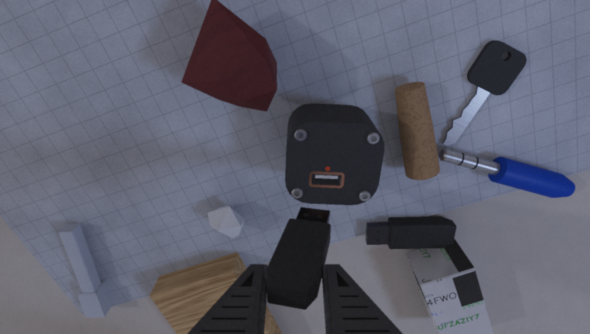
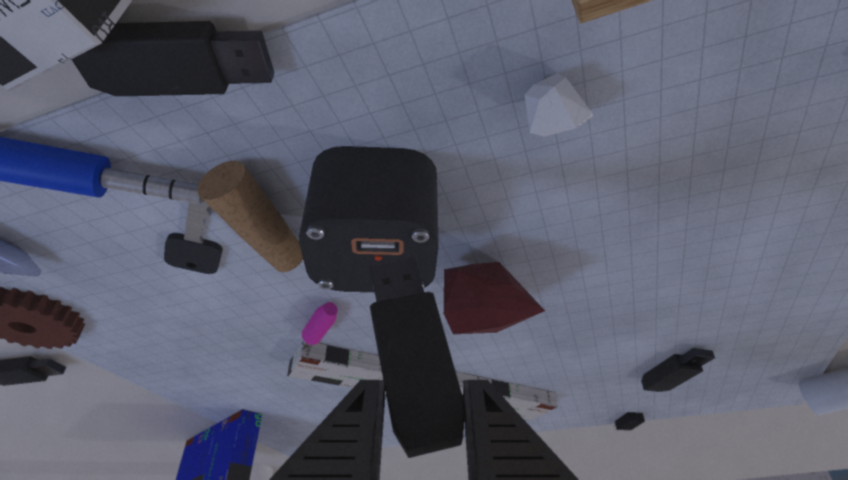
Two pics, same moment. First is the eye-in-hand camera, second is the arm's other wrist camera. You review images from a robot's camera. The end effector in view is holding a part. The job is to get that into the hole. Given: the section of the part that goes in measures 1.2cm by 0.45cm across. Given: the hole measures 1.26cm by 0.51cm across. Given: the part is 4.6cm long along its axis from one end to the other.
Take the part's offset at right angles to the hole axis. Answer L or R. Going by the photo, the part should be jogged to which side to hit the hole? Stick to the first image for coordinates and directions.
R

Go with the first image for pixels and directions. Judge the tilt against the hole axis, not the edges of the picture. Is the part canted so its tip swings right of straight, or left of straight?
Right

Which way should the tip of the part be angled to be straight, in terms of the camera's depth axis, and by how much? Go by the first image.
Toward the camera, 3°

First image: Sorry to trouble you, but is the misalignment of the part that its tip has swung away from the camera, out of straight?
Yes

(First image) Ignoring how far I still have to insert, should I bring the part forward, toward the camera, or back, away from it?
I should bring it forward.

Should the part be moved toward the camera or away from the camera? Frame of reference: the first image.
toward the camera
